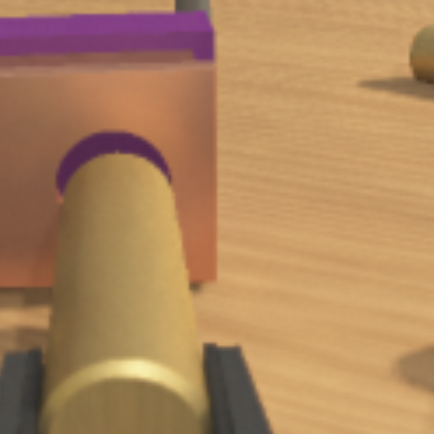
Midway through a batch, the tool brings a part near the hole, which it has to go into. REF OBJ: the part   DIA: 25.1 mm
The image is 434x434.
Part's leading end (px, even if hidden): (118, 204)
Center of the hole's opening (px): (113, 186)
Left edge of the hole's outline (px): (55, 187)
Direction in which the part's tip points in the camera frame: [0.01, -0.33, 0.94]
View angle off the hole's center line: 19°
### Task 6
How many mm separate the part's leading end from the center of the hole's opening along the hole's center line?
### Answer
Can't tell exactly at this size: about 7 to 33 mm. A closer look would settle it.
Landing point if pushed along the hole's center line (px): (117, 186)
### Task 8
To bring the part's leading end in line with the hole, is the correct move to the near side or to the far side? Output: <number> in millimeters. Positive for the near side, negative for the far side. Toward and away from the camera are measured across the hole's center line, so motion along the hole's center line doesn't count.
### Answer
0.0
